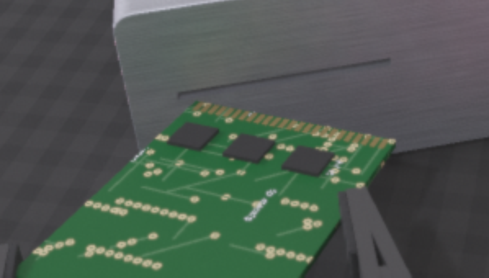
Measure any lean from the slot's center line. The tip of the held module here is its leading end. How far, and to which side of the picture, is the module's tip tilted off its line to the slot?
32° to the right
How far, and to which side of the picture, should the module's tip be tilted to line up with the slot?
32° to the left
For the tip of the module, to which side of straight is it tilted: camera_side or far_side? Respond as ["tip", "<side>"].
["tip", "far_side"]
